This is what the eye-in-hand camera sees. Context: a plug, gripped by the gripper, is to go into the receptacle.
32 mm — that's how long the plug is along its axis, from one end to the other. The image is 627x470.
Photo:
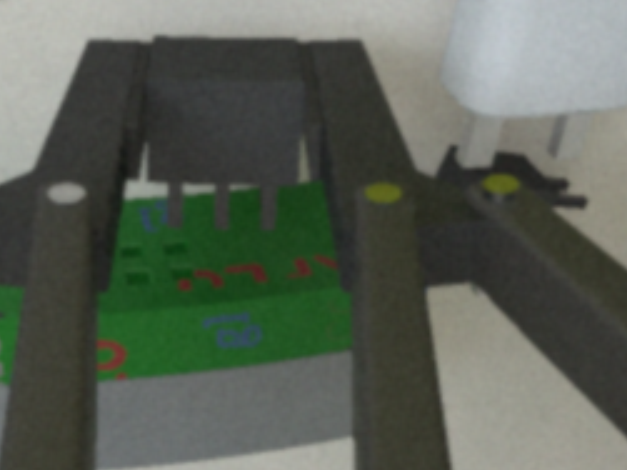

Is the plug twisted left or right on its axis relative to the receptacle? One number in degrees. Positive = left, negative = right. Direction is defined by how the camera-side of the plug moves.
12

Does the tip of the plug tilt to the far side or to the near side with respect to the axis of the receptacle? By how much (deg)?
0°

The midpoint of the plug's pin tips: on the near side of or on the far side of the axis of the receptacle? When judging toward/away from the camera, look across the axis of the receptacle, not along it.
far side

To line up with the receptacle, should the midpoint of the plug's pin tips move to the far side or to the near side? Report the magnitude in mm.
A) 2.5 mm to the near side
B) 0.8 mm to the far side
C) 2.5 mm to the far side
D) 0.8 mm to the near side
A
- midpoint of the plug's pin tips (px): [221, 212]
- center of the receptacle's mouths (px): [135, 263]
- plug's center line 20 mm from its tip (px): [223, 120]
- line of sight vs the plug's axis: 54°
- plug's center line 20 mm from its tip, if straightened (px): [223, 120]
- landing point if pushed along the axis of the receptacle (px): [220, 256]
